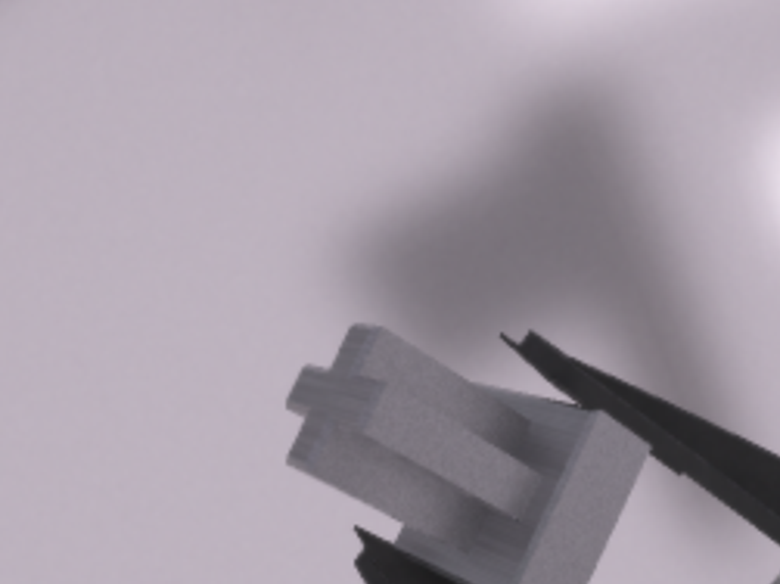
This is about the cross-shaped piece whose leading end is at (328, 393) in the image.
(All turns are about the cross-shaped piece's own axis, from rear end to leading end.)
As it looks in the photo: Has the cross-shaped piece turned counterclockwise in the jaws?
Yes
